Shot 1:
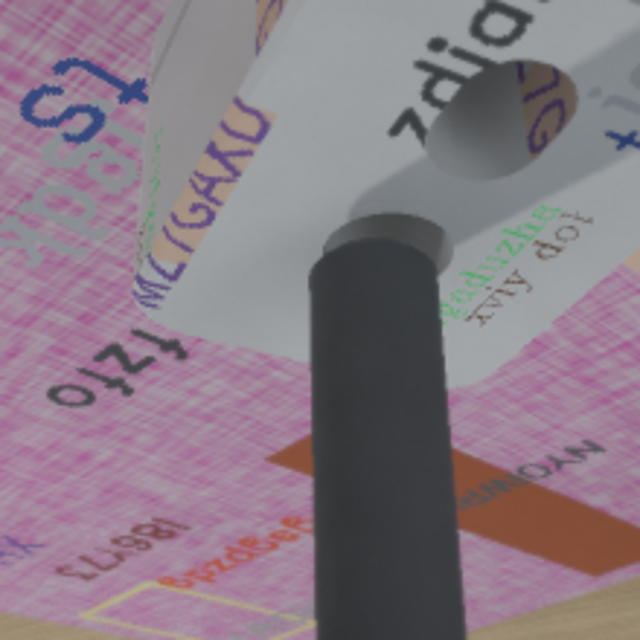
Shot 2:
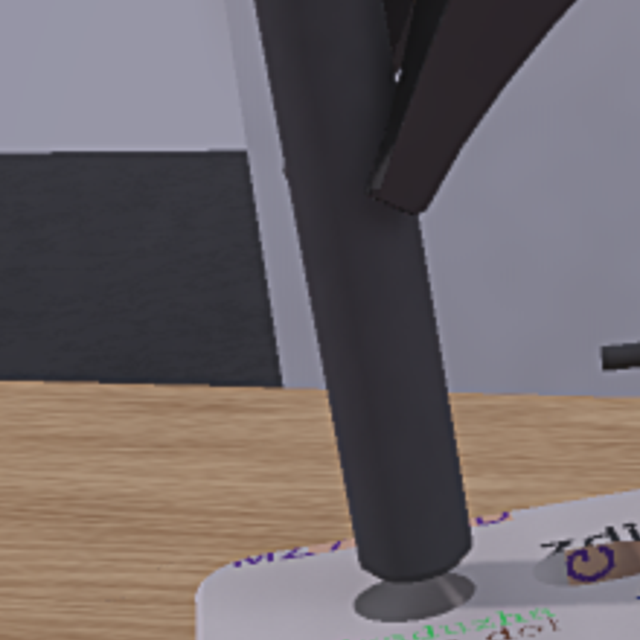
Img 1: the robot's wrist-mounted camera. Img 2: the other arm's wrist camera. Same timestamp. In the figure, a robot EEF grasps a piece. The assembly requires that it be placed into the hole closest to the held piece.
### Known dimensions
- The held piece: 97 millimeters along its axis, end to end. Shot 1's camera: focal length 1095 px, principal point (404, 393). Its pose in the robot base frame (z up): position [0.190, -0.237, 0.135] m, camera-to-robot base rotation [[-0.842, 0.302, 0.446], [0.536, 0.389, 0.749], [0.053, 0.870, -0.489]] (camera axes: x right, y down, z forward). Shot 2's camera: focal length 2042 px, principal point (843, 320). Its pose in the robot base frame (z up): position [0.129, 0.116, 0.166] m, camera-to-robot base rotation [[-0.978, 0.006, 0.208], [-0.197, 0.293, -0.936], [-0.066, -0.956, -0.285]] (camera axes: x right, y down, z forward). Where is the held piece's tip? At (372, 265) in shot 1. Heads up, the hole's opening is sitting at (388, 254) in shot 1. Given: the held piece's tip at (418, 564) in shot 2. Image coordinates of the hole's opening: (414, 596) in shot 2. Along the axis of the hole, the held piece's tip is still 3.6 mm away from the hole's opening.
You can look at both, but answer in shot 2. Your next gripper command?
Tilt the piece's tail end 2.0° to the right, pivoting on its leading end. Move the piece 1.2 mm to the left and 3.2 mm nearer to the camera. Then slide it straight in.

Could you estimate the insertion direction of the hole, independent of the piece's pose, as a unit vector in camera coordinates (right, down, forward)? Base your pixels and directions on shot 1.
[-0.05, -0.87, 0.49]

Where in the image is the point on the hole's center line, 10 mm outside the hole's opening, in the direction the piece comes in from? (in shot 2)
(405, 532)

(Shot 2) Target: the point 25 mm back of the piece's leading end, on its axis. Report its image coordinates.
(390, 404)

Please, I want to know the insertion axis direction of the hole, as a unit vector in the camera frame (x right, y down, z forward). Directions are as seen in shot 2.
[0.07, 0.96, 0.29]

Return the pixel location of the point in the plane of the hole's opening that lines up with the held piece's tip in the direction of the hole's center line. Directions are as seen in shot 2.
(421, 586)

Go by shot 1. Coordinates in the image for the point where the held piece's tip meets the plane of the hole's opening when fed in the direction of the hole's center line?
(371, 243)
